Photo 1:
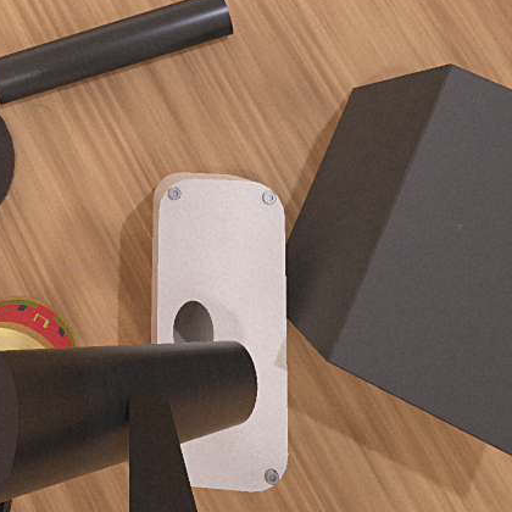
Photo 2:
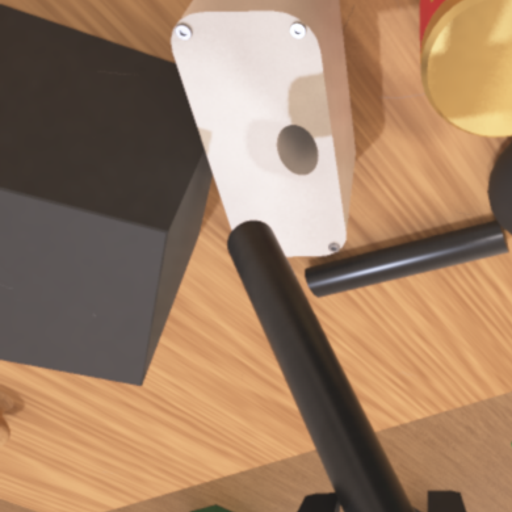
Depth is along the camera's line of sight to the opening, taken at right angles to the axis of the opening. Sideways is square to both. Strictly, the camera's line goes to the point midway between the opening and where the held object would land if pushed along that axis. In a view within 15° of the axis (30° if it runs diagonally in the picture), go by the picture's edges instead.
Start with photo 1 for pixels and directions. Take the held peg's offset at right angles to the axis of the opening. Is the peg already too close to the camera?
No
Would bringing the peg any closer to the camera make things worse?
No
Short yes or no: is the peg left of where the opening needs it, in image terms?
No
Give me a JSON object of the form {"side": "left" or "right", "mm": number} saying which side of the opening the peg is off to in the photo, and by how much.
{"side": "right", "mm": 6}
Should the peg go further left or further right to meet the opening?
left
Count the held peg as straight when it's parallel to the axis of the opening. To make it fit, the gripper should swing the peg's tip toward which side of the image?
Left
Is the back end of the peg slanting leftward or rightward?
It slants leftward.
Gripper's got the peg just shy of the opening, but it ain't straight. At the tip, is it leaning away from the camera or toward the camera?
Away
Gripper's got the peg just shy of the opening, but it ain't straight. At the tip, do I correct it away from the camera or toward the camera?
Toward
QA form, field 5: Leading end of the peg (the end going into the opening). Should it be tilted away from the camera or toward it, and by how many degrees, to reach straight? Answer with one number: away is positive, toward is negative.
-23°
